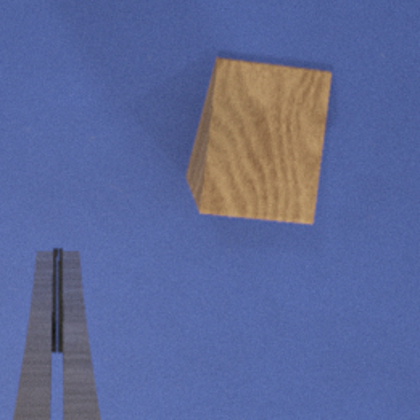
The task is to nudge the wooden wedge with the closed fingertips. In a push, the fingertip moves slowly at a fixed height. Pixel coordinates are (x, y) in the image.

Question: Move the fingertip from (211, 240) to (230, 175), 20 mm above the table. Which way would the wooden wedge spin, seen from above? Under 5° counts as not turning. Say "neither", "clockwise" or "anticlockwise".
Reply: clockwise

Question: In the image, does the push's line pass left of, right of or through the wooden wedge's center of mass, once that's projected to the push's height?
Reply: Left of it

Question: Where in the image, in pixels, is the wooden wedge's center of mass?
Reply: (255, 153)

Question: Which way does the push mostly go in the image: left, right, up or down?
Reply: up
